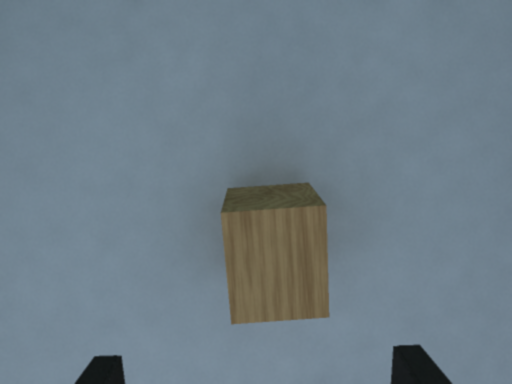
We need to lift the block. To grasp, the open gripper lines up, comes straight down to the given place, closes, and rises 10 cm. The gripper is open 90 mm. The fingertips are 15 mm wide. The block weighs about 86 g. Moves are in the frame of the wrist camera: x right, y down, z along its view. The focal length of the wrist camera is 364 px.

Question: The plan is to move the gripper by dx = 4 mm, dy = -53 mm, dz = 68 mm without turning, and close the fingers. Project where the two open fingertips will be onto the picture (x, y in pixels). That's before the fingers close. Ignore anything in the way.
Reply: (178, 208) and (350, 203)

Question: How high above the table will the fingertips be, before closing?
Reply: 28 mm

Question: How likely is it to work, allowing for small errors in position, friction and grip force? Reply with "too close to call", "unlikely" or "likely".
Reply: likely
